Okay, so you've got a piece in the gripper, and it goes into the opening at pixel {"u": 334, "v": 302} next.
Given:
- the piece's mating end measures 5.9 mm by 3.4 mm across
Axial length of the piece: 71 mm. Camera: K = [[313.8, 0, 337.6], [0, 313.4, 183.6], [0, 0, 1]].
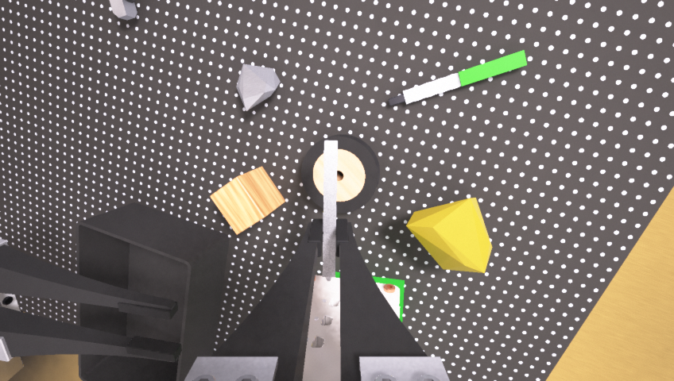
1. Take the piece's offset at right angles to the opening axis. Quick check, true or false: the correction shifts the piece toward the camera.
True
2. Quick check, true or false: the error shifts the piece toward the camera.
False
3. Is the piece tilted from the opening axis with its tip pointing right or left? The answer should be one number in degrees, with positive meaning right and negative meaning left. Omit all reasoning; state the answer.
-1
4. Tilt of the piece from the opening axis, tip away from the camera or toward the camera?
Toward
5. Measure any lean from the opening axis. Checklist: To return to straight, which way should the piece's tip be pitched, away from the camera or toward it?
The tip should be pitched 5° away from the camera.
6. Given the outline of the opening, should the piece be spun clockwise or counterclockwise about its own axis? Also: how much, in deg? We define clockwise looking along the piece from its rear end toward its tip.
Unclear from this view: somewhere between 33 degrees clockwise and 0 degrees. I'd look again from closer, or from another side.
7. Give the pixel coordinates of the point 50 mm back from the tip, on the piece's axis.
[330, 183]
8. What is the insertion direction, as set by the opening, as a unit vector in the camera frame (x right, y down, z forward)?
[0.00, 0.97, 0.25]
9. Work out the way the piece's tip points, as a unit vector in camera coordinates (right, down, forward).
[-0.02, 0.99, 0.16]
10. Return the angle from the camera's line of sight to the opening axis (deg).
55 degrees
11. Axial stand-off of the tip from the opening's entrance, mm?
9 mm
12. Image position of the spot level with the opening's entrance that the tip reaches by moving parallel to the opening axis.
[329, 295]
